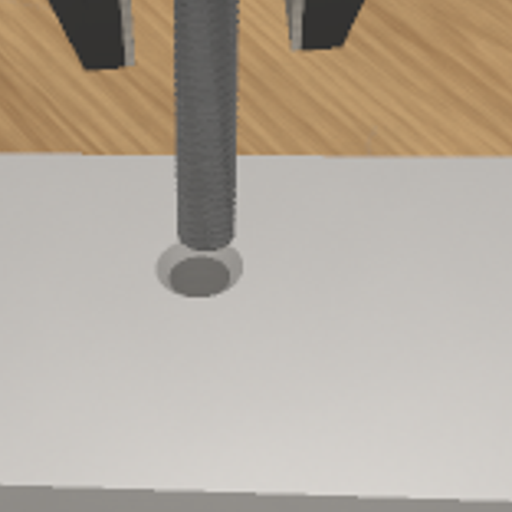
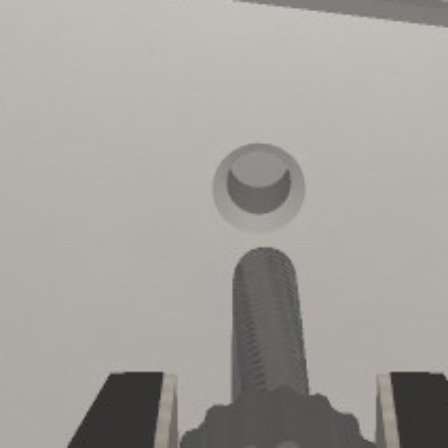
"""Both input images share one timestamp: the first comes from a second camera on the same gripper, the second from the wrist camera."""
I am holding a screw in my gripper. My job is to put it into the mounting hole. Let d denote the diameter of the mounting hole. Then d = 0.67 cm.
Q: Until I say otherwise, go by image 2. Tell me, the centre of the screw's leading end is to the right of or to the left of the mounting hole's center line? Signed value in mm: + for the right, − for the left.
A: 0.5

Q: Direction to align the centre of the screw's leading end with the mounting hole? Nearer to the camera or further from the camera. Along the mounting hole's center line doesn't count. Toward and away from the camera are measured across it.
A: nearer

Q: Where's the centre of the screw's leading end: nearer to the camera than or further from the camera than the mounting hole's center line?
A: further

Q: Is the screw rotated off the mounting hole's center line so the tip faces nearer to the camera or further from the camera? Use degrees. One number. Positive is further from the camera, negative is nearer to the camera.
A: 3

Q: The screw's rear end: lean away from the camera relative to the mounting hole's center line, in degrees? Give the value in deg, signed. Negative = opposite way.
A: -3

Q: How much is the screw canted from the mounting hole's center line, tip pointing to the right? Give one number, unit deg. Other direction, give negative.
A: -1
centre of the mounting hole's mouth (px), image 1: [199, 267]
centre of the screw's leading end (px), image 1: [206, 234]
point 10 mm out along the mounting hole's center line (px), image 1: [197, 192]
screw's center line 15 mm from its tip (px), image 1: [206, 105]
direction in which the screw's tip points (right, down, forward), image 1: [0.05, 0.63, 0.77]
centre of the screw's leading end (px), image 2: [264, 276]
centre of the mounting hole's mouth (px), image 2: [258, 188]
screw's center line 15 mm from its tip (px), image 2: [269, 366]
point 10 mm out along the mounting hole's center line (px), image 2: [258, 235]
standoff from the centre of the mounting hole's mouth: 8.5 mm
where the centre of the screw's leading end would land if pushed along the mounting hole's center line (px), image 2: [264, 233]
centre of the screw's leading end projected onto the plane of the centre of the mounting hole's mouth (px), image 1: [207, 296]
